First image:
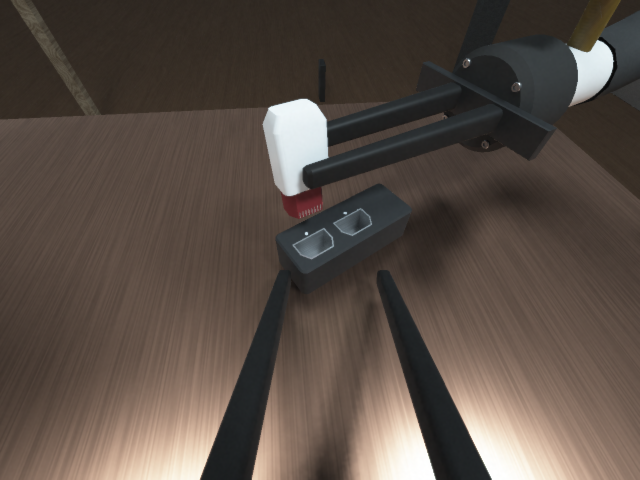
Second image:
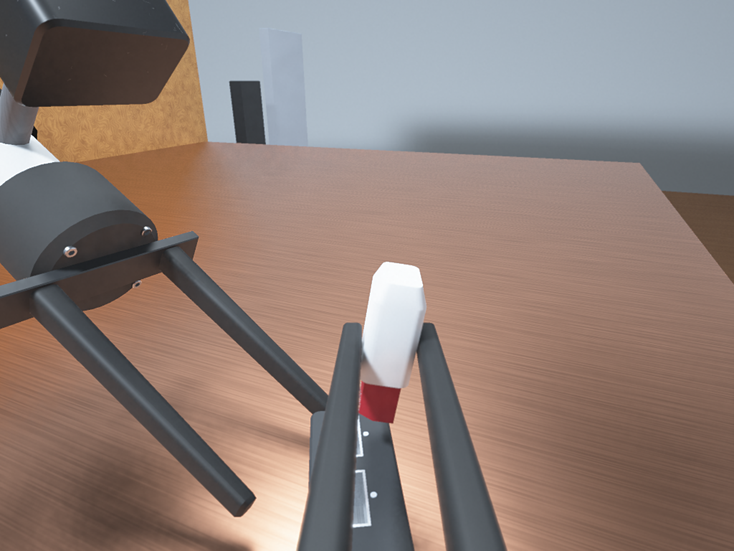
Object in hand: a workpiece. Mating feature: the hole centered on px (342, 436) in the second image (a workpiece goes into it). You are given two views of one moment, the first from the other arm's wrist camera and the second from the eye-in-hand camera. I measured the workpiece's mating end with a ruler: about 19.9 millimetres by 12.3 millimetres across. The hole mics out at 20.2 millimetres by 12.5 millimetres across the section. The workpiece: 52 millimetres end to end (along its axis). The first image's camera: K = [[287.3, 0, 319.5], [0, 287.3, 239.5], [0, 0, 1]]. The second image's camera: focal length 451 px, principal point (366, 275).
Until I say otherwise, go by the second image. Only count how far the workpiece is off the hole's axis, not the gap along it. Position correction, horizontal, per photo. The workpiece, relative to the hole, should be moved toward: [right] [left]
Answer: Left
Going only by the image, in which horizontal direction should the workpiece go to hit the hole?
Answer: Leftward
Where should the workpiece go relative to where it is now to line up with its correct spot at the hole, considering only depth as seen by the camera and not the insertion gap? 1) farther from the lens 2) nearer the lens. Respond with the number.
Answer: 1
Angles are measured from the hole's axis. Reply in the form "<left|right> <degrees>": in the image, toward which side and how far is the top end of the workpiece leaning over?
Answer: right 9
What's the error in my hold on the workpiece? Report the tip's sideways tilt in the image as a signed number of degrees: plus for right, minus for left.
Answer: -9°
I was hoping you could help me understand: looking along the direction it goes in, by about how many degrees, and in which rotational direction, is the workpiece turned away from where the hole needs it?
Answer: 6° clockwise
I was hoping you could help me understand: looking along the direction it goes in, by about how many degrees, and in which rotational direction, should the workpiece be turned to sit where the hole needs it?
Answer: 6° counterclockwise
